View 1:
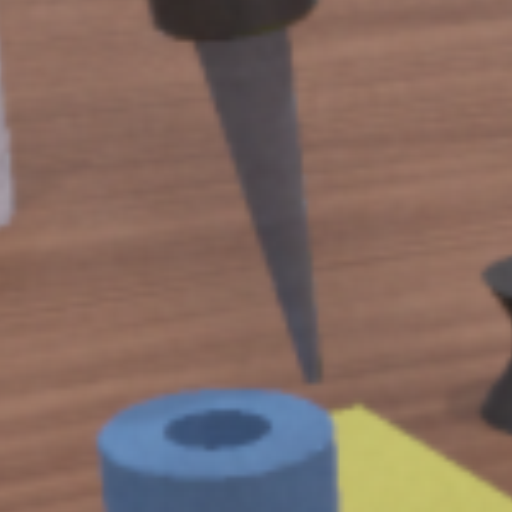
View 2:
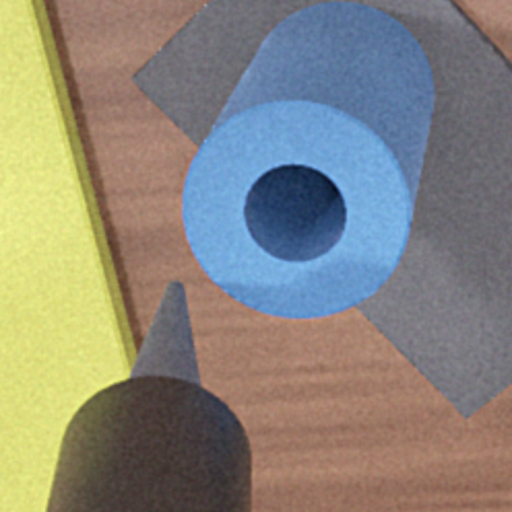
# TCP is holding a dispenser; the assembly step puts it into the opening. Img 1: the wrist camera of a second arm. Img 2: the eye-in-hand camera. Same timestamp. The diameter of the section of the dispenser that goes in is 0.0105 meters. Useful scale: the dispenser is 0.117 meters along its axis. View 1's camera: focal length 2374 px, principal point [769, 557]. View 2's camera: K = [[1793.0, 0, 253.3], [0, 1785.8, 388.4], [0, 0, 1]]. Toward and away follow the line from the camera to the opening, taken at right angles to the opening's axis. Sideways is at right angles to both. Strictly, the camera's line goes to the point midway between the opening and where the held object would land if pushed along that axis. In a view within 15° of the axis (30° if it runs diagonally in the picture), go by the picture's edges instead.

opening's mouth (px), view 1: [217, 429]
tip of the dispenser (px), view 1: [314, 381]
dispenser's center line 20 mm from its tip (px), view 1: [279, 215]
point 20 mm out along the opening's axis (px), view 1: [203, 252]
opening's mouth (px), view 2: [295, 213]
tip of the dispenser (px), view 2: [175, 289]
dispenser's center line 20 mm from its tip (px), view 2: [167, 361]
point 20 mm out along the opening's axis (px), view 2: [270, 277]
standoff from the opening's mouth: 0.3 mm
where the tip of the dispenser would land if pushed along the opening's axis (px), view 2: [176, 288]
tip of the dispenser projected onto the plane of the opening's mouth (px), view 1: [314, 383]
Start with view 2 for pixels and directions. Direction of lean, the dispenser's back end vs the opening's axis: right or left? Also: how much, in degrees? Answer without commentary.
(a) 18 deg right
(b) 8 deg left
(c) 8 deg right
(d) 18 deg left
c
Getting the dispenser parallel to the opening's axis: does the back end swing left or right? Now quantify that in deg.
8 deg left
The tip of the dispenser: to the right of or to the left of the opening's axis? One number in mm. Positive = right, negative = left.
-8.7
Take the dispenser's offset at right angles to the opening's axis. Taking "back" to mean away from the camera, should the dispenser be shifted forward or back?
forward
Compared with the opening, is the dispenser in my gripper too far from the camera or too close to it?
It's too far from the camera.
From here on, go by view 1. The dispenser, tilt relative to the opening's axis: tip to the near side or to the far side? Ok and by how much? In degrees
1 deg to the far side
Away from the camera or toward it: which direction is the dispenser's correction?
Toward the camera.
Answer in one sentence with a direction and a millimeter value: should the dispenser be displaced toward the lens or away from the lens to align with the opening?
It should be displaced 12.4 mm toward the lens.
